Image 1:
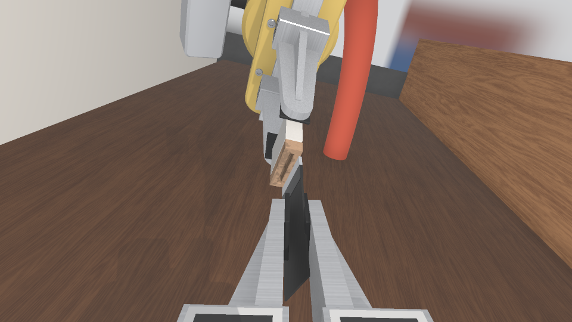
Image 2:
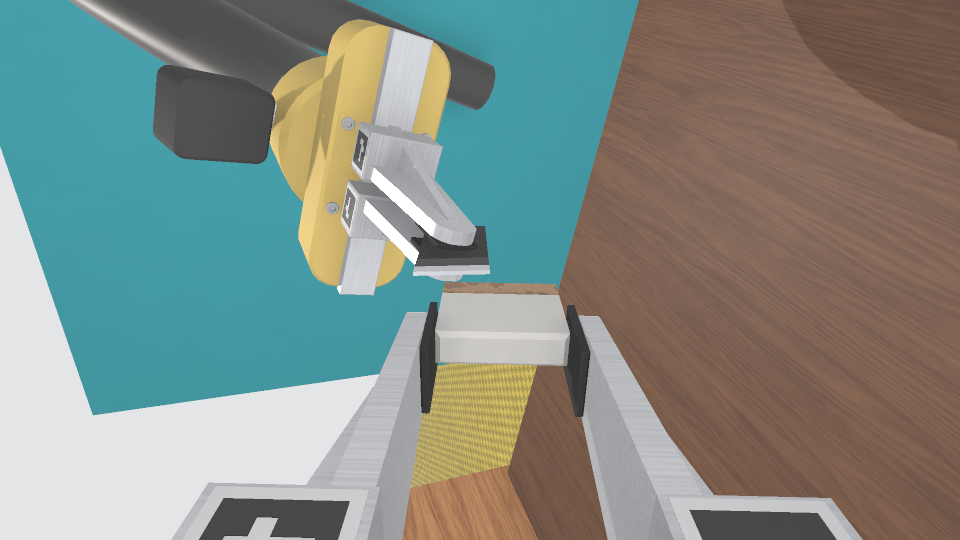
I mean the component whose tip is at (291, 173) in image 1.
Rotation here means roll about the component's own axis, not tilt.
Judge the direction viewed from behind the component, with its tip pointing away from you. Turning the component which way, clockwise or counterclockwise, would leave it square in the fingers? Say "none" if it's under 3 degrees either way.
Counterclockwise

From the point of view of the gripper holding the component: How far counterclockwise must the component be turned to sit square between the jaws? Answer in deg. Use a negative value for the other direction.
17.2

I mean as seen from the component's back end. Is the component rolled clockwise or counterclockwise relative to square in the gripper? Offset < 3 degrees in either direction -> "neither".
Clockwise

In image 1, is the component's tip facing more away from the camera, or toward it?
Away
